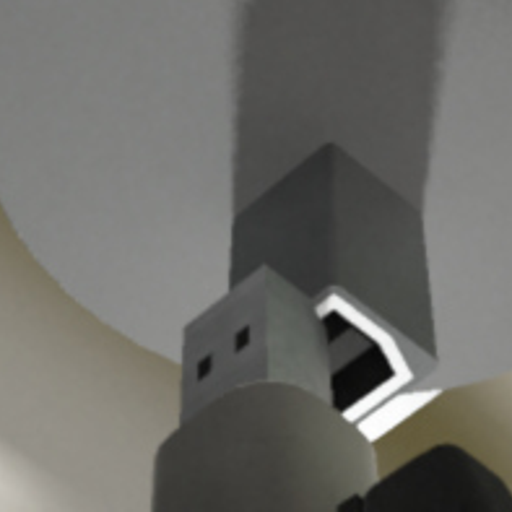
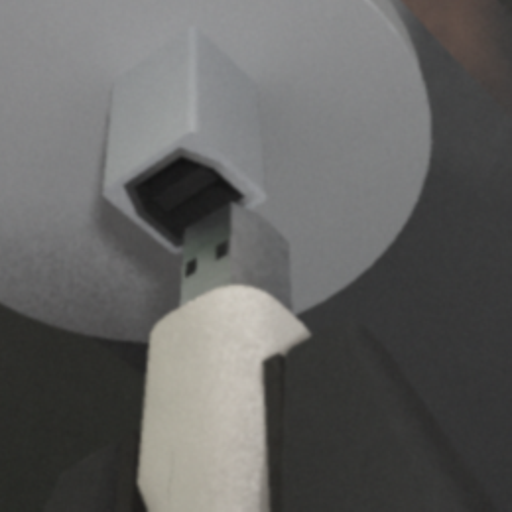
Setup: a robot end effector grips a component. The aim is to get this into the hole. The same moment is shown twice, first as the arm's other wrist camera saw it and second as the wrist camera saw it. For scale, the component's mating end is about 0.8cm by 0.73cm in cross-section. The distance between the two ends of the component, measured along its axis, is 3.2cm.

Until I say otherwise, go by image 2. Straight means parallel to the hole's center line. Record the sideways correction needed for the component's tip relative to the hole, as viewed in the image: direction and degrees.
Left, 2°
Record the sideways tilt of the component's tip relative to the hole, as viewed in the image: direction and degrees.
Right, 2°
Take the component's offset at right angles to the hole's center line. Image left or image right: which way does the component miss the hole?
Image right
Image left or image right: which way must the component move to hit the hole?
Image left
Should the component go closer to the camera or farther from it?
Closer
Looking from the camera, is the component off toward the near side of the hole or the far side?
Far side
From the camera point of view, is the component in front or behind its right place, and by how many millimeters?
Behind, 5.1 mm
